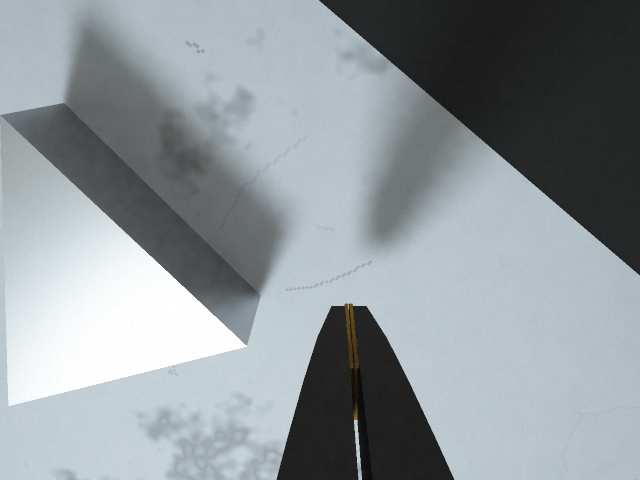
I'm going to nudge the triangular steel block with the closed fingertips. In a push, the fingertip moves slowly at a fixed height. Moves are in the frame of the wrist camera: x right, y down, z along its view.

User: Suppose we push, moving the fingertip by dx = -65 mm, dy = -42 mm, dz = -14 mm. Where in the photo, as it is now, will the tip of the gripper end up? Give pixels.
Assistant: (4, 113)

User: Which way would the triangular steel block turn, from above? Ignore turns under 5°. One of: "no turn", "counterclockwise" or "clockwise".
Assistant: counterclockwise
